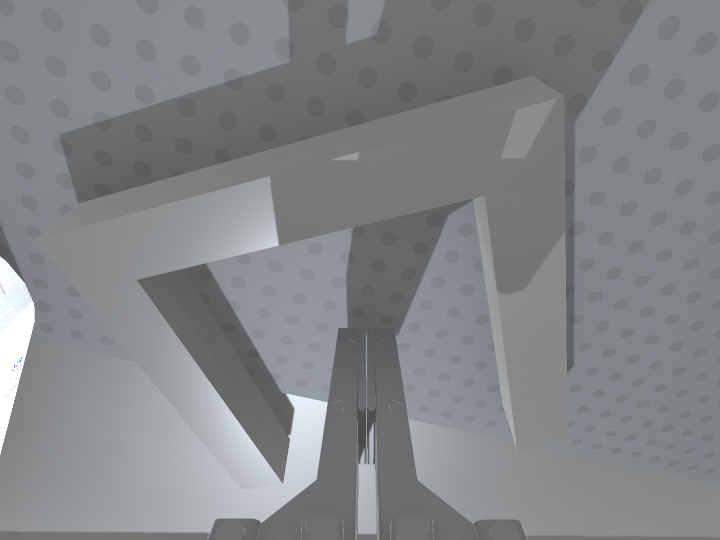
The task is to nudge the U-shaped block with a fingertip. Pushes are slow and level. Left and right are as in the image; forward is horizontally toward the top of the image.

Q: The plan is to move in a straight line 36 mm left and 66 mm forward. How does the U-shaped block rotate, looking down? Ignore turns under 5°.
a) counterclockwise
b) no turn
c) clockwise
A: b
